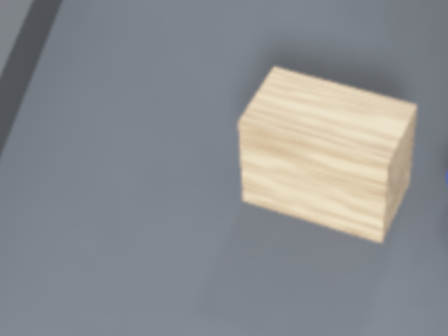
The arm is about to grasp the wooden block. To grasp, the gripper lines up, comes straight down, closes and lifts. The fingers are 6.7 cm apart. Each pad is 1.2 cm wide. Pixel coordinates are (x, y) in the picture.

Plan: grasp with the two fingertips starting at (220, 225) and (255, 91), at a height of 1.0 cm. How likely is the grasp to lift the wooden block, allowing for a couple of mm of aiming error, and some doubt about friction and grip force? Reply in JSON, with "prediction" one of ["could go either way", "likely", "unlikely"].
{"prediction": "unlikely"}
